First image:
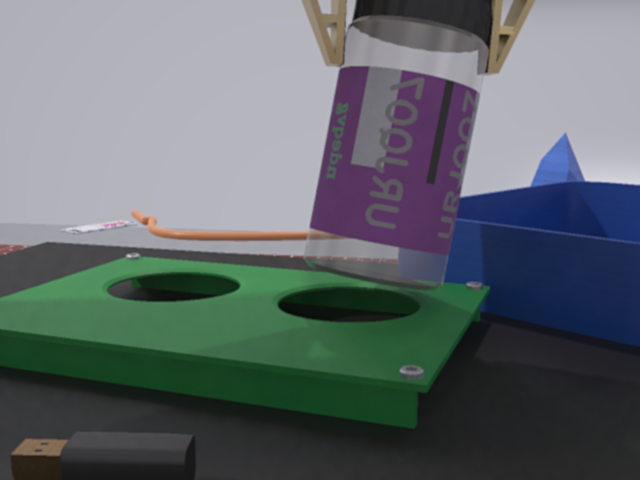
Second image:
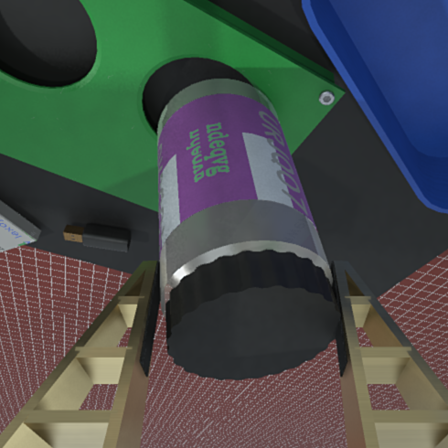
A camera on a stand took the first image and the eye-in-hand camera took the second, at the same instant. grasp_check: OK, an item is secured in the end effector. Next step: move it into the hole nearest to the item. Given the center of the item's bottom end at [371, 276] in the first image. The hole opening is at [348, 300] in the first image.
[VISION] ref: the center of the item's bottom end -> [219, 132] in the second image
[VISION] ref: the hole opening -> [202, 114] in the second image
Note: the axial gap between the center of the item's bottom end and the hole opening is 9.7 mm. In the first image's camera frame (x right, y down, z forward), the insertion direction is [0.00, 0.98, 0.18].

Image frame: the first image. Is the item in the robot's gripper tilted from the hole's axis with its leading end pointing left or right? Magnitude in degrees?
Left, 10°

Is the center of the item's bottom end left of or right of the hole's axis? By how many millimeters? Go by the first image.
Right, 9 mm

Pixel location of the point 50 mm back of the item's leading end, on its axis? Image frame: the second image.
[233, 211]

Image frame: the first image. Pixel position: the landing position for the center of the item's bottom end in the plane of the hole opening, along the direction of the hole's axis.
[371, 301]

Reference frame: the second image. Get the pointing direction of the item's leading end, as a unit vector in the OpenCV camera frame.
[-0.16, -0.73, 0.67]

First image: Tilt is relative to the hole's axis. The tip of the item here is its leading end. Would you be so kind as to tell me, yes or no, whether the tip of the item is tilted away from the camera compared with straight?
No

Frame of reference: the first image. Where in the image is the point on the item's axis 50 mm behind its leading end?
[397, 144]

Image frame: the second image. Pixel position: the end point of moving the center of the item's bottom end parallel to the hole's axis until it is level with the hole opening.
[221, 118]

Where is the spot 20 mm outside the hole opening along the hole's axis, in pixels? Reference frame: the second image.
[196, 144]

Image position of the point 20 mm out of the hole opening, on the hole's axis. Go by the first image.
[349, 248]

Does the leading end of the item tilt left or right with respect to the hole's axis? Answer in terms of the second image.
Left

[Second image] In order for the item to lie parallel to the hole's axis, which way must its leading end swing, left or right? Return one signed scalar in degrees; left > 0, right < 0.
-10

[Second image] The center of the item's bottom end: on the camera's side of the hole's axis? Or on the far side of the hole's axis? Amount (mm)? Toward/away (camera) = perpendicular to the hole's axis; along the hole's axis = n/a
0 mm
